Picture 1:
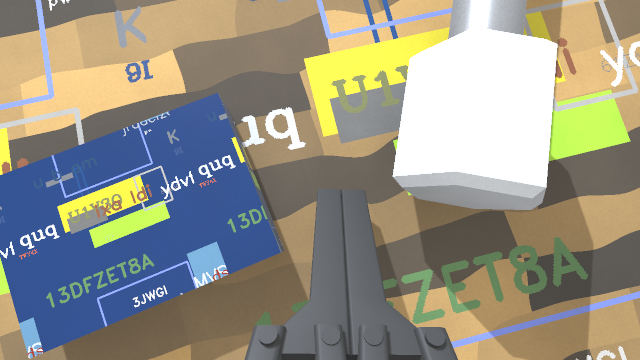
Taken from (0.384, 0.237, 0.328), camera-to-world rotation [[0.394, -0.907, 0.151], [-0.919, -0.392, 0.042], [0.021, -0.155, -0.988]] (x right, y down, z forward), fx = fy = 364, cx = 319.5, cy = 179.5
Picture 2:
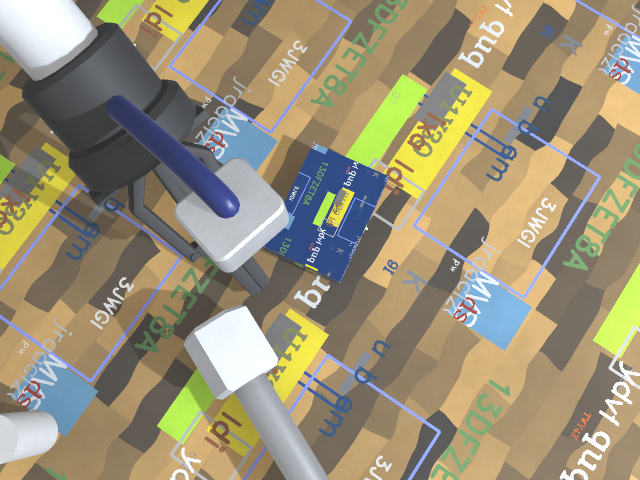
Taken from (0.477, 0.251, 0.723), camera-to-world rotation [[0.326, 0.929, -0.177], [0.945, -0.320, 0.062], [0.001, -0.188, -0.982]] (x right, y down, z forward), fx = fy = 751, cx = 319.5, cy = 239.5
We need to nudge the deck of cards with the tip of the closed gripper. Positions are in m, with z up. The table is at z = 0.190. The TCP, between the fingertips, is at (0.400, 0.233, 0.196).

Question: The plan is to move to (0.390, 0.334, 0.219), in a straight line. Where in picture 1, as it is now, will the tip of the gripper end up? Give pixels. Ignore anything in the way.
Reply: (32, 93)

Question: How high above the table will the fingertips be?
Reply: 0.029 m

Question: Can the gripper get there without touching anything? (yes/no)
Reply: no
